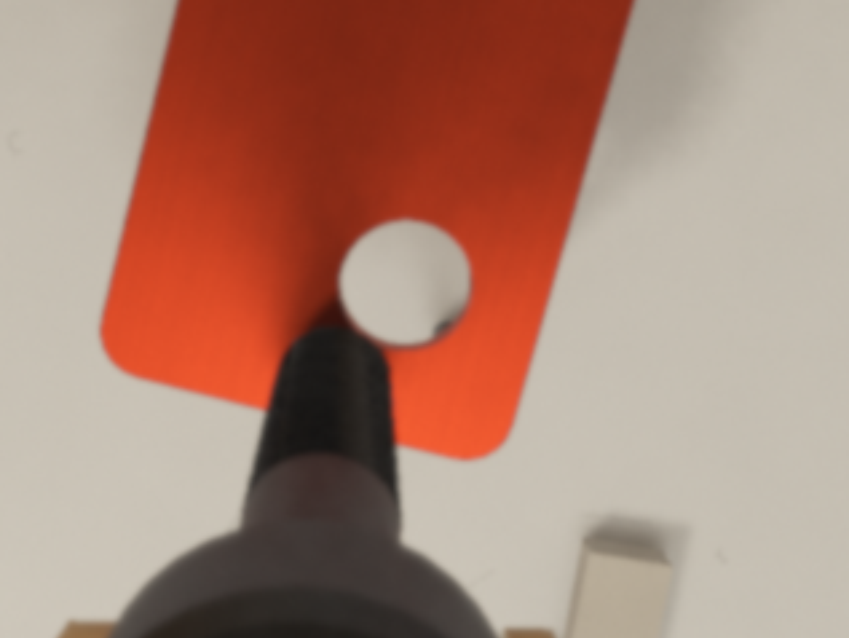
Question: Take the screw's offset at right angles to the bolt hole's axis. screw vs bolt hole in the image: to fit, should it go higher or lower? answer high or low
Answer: high
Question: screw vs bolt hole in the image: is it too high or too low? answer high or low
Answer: low
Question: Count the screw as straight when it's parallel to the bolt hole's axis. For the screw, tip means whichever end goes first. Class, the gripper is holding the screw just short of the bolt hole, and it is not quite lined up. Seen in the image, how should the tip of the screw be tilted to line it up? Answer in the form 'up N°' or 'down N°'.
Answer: down 2.6°
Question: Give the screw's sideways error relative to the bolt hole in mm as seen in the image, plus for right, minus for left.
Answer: -9.7 mm
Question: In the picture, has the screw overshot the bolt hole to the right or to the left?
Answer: It has overshot to the left.
